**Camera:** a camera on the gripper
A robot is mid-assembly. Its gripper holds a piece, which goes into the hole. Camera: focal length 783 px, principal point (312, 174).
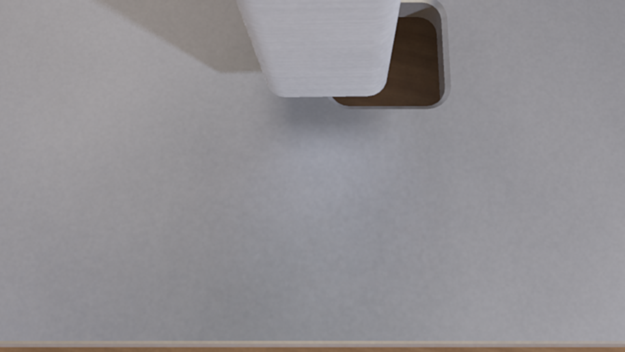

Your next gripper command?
Swing the piece's rear end 8 deg away from the viewer, pivoting on its bottom. Shift the piece 10.5 mm to the right and 4.3 mm away from the viewer. Then guide it straight in.
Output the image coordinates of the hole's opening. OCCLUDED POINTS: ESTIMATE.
(386, 50)
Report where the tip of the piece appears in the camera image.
(326, 40)
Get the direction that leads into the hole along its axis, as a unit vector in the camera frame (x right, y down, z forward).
[0.00, 0.29, 0.96]
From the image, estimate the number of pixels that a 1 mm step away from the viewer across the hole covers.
5.1
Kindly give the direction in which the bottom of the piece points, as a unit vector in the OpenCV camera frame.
[0.04, 0.16, 0.99]
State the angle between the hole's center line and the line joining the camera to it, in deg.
27
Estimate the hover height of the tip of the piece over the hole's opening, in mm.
9.9
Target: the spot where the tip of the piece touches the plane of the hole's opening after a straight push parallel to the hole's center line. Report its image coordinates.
(325, 66)
